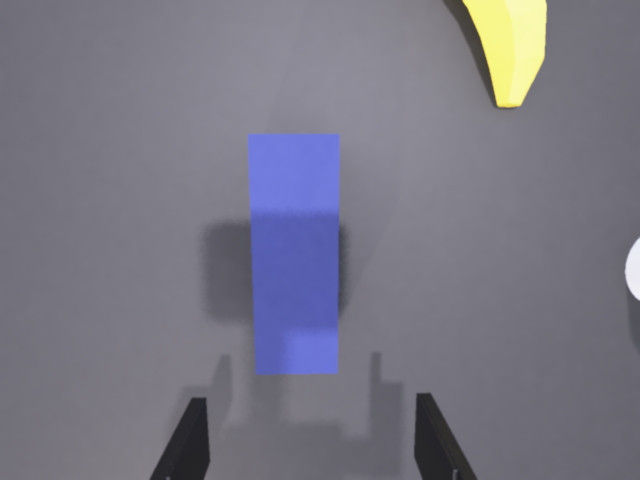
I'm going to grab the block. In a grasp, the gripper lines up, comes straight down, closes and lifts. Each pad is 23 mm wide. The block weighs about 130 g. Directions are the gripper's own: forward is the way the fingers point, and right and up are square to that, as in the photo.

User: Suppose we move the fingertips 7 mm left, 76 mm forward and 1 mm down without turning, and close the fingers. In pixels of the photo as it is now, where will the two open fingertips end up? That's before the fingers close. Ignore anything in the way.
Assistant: (233, 335) and (363, 333)

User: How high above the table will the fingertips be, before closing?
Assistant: 6 mm

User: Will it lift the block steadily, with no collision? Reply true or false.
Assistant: true

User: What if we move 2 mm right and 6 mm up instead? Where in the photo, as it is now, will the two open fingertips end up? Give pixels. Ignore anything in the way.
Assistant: (213, 412) and (421, 407)

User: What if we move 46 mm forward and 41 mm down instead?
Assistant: (239, 443) and (385, 440)

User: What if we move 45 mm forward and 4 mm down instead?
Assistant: (235, 369) and (387, 366)

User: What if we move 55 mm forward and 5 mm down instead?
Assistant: (239, 361) and (383, 358)

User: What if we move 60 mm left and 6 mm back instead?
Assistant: (5, 447) and (228, 442)

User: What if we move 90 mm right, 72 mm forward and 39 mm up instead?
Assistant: (422, 260) and (556, 258)

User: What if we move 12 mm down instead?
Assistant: (210, 461) and (413, 456)
